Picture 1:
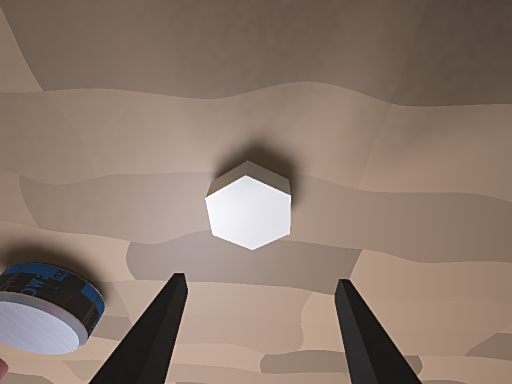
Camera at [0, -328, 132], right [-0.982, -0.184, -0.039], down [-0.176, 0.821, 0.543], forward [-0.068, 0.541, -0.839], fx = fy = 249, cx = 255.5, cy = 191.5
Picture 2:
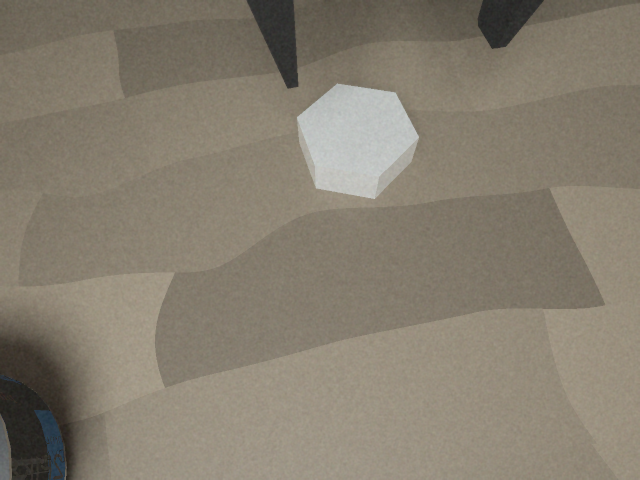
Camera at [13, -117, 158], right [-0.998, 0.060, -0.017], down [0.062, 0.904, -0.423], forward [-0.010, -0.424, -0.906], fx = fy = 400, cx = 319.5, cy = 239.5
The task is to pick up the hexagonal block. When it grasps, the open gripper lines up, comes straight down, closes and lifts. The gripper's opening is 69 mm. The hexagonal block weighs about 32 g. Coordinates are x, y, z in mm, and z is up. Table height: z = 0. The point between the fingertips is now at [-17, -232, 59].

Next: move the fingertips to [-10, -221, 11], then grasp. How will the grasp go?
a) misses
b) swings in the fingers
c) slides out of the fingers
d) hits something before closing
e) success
e

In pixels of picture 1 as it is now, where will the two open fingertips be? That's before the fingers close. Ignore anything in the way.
[194, 227] and [301, 231]

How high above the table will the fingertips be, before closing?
11 mm

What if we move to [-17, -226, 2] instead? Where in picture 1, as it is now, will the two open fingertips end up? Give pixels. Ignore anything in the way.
[209, 214] and [313, 217]

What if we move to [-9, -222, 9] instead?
[194, 223] and [300, 227]

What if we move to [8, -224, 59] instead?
[132, 284] and [278, 290]

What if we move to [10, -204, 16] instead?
[161, 247] and [265, 250]

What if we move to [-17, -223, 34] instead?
[198, 252] and [320, 257]

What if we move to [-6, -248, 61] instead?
[160, 257] and [326, 262]

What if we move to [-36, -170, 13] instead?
[224, 285] and [316, 288]
